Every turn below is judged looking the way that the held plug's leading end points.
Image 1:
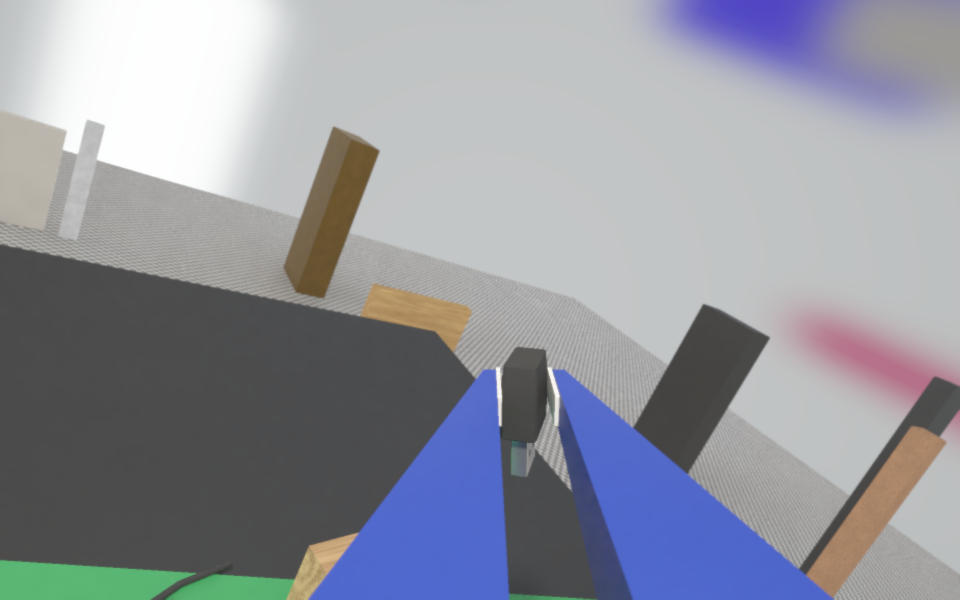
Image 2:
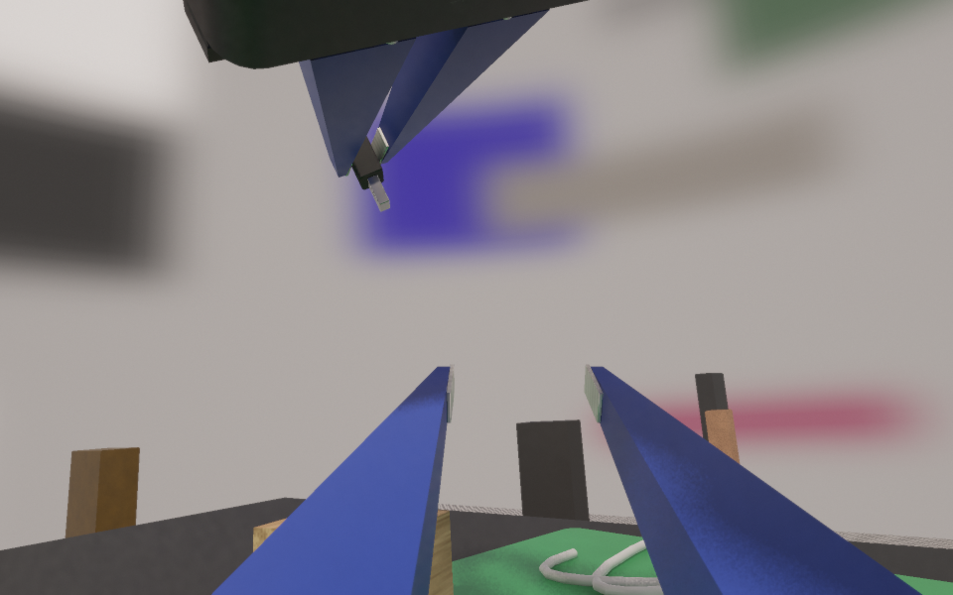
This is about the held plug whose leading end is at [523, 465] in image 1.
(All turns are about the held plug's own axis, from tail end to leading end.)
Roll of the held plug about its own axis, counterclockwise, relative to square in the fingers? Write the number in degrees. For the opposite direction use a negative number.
-16
